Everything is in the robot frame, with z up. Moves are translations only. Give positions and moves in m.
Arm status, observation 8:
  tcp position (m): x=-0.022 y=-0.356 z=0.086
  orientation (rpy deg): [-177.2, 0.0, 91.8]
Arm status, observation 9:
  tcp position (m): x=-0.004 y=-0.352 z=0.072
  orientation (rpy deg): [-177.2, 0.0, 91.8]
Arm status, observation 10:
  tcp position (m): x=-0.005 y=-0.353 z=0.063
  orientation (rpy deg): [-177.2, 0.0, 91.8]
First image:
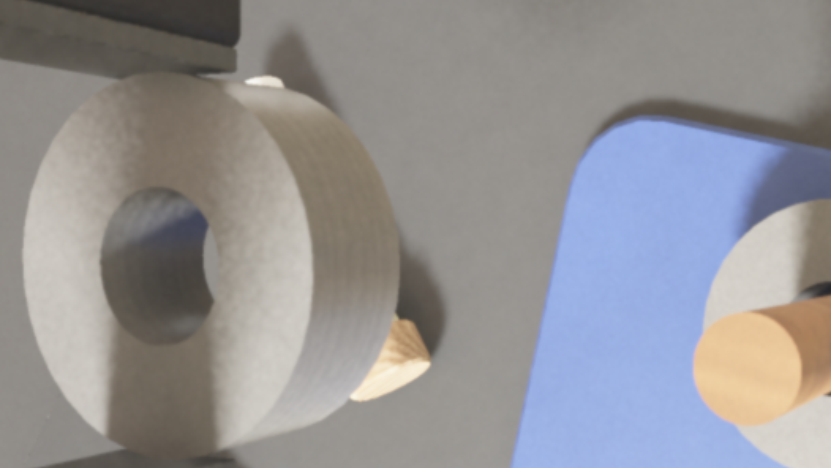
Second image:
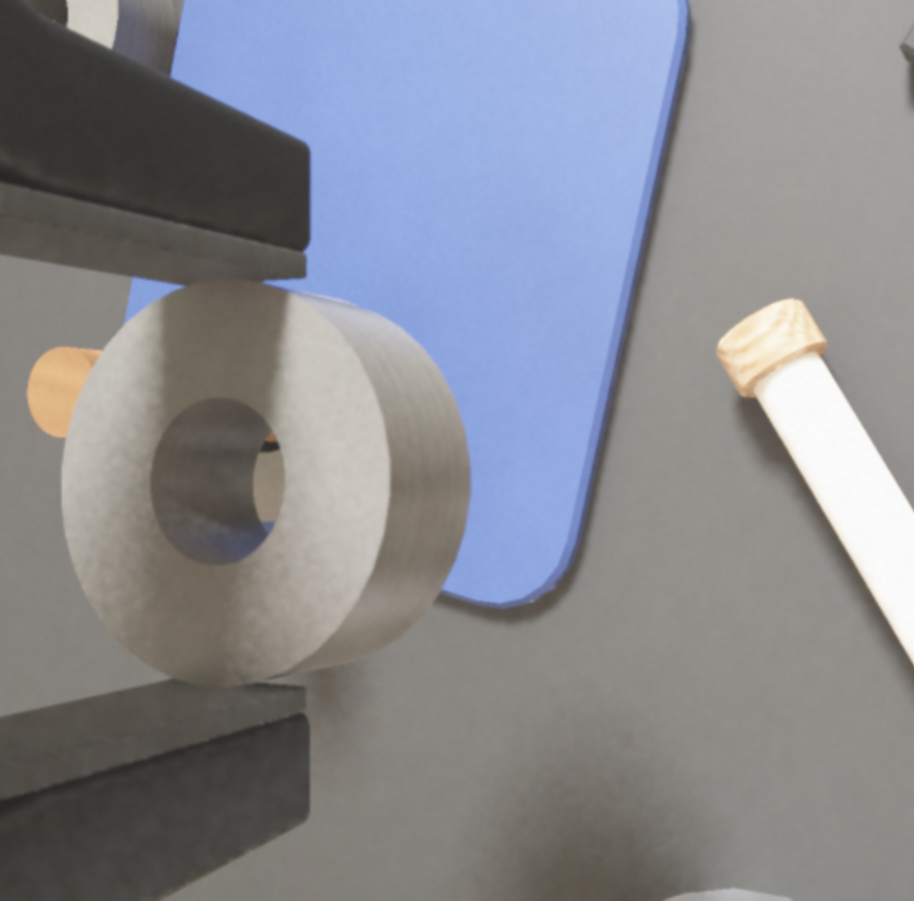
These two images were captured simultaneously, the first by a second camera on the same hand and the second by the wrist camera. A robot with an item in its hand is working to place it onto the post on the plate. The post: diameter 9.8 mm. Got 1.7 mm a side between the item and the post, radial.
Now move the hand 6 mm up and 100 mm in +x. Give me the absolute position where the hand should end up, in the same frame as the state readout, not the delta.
x=0.095 y=-0.353 z=0.069
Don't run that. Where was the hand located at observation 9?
x=-0.004 y=-0.352 z=0.072
